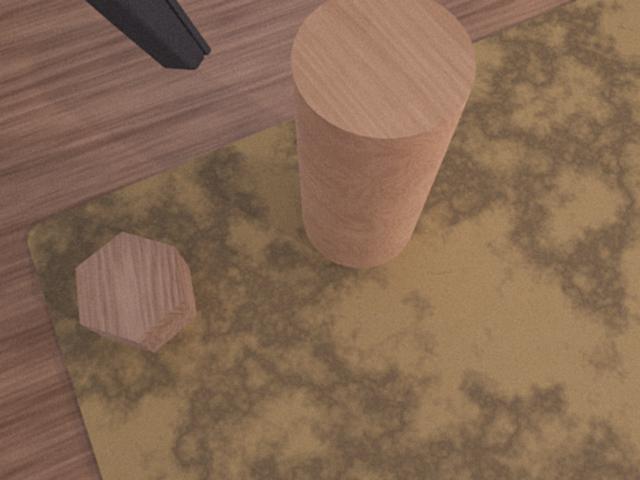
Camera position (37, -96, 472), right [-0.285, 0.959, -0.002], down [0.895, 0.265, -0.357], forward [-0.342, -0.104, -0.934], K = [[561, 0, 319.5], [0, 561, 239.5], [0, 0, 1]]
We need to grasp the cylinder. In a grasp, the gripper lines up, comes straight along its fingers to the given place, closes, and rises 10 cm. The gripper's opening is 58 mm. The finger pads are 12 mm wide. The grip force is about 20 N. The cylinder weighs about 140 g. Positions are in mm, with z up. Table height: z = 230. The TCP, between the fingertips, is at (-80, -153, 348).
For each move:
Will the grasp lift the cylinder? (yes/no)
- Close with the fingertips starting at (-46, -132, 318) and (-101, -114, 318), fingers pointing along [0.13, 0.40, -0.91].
yes
